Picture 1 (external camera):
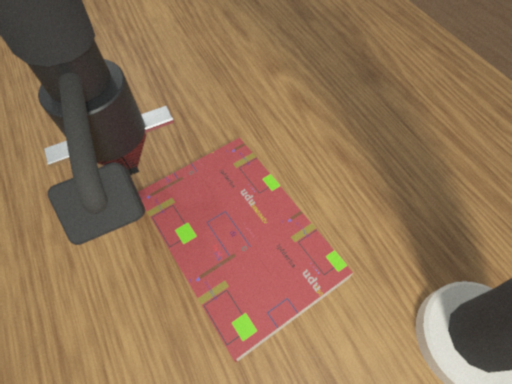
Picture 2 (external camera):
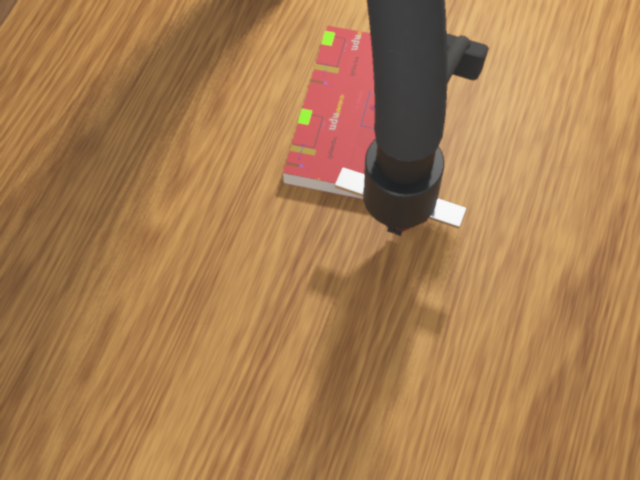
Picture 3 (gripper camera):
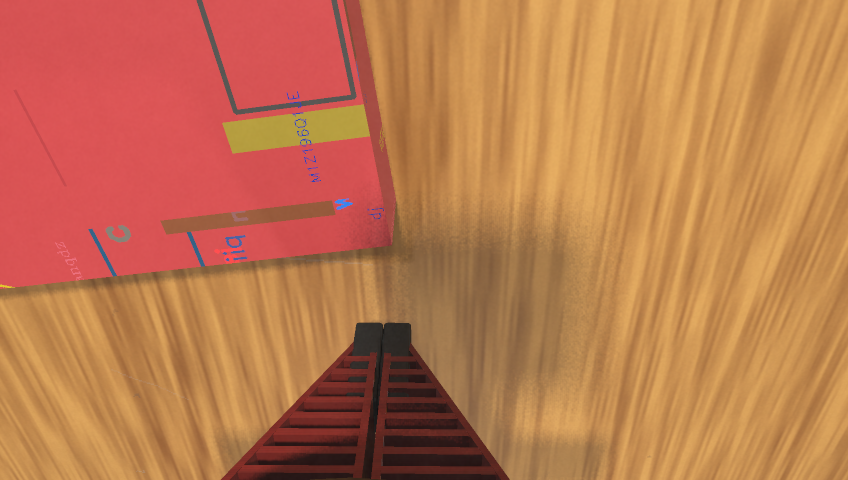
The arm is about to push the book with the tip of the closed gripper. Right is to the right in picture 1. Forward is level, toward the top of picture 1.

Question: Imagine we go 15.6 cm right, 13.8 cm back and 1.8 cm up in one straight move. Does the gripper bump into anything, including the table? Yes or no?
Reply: Yes
